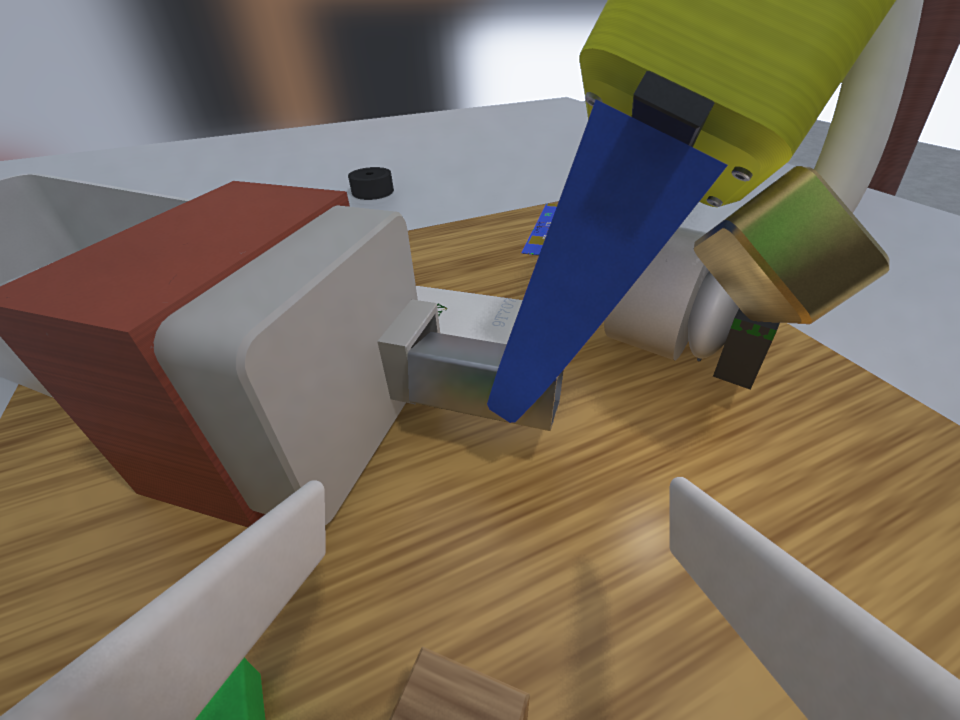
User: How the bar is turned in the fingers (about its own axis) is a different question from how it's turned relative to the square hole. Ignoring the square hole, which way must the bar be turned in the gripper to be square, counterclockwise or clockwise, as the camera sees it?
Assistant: It must be turned clockwise in the gripper.
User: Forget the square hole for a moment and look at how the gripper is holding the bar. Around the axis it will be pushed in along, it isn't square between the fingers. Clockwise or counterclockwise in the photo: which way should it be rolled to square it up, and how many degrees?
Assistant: clockwise, 17 degrees
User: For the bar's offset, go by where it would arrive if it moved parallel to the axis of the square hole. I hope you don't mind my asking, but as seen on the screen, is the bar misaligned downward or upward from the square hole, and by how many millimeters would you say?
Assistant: Downward, 4.9 mm
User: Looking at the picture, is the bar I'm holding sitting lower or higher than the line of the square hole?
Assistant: lower
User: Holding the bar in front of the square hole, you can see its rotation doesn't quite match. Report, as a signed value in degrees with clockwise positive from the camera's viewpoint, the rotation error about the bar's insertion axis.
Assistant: +14 degrees
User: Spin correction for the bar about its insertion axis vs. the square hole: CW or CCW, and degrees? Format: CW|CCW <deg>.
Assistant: CCW 14
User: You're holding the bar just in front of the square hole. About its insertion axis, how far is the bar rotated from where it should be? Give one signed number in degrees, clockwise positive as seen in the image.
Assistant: +14°
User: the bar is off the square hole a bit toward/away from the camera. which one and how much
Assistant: toward, 5.0 mm
